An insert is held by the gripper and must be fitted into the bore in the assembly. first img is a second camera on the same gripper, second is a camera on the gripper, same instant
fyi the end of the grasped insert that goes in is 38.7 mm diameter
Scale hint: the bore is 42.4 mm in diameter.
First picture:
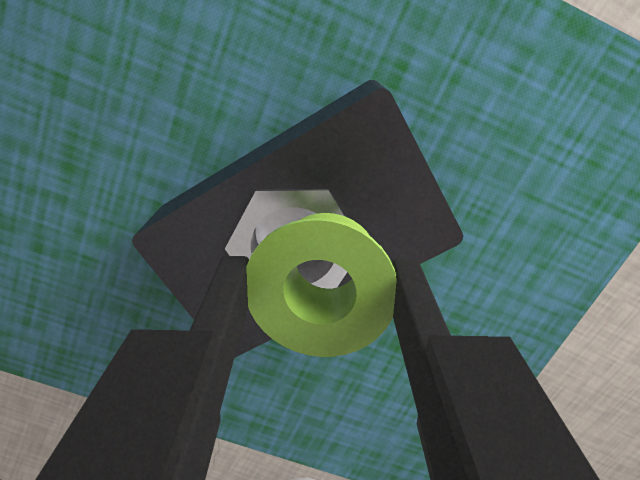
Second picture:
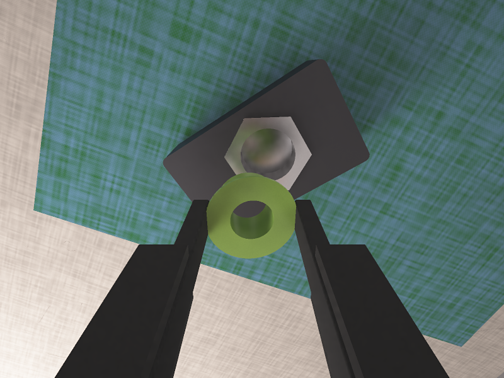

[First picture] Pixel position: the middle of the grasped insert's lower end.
[327, 260]
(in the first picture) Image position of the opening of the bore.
[293, 248]
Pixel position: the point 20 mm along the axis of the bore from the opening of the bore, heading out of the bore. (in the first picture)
[291, 266]
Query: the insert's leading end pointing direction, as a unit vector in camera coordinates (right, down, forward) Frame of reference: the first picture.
[0.11, -0.39, 0.91]
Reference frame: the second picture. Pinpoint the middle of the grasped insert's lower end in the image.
[247, 200]
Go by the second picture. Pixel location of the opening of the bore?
[267, 156]
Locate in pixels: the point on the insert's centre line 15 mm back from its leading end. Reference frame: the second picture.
[250, 211]
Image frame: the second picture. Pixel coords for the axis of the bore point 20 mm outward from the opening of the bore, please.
[269, 164]
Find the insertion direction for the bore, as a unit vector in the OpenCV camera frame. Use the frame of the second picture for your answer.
[0.00, -0.40, 0.92]
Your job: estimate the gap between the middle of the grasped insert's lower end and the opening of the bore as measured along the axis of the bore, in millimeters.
45.9
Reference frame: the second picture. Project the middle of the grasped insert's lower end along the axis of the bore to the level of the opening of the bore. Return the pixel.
[248, 175]
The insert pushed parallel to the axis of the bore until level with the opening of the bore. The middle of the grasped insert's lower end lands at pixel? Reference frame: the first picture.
[325, 217]
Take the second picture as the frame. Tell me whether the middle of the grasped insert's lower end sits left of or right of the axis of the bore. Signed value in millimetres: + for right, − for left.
-16.1
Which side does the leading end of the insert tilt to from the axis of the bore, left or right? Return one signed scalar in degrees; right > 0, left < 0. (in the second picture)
-6.4
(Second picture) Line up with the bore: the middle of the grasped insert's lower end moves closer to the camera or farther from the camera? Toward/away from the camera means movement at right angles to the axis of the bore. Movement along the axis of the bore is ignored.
closer
